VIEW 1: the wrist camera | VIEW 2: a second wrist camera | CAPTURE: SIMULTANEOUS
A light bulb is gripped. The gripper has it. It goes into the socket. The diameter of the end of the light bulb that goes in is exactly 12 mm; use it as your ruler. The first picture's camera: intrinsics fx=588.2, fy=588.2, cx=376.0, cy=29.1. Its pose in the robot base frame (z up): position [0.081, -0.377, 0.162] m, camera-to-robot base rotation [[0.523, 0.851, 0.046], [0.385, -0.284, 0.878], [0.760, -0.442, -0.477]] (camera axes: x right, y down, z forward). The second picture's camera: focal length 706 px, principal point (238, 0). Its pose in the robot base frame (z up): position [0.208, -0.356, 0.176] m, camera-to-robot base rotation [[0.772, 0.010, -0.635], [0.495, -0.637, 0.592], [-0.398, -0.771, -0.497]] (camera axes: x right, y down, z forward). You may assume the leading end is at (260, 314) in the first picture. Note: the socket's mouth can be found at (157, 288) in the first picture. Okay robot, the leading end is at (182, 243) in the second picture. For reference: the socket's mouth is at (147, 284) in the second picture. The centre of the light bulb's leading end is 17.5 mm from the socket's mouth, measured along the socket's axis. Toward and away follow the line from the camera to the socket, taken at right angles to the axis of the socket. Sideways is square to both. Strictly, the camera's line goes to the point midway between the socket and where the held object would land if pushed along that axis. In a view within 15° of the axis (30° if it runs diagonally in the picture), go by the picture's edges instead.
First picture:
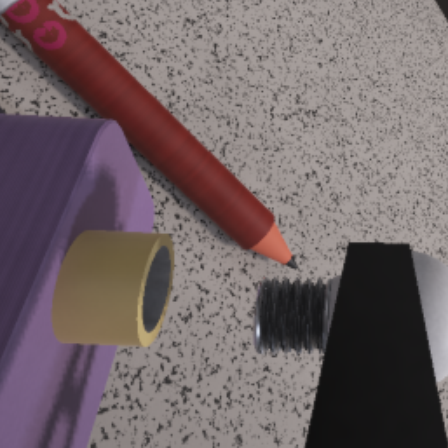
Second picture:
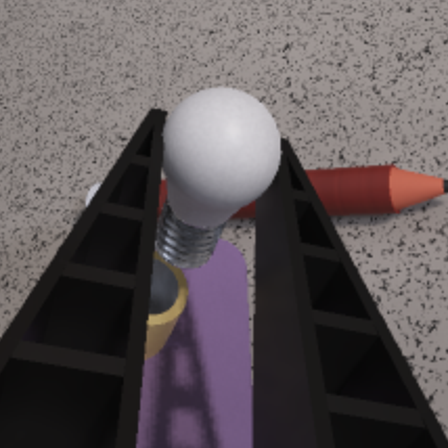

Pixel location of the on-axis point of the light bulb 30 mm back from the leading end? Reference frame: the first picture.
(439, 317)
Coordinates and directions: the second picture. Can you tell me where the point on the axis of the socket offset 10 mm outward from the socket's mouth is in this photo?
(161, 254)
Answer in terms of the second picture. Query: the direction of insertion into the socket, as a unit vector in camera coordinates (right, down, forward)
[-0.34, 0.80, 0.49]
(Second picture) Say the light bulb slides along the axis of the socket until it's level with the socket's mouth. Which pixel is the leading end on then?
(156, 298)
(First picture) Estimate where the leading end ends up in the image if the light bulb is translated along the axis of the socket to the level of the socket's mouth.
(155, 309)
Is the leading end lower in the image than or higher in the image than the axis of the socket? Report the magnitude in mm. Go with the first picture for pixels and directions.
Lower, 3 mm
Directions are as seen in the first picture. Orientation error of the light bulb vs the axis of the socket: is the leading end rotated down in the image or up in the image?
Down
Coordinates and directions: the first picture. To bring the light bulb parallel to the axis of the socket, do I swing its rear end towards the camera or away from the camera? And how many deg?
Away, 3°
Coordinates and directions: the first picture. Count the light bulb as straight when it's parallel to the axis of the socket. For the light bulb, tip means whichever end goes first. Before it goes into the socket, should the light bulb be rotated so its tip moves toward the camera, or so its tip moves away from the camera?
It should be rotated so its tip moves toward the camera.
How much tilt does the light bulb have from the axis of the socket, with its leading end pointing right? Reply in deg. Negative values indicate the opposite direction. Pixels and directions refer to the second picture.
3
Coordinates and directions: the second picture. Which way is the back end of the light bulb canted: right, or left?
It's canted left.
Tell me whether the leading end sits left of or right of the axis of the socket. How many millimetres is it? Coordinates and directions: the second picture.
Right, 3 mm
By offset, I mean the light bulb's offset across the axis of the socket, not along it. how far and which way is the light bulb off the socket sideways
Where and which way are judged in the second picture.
3 mm right
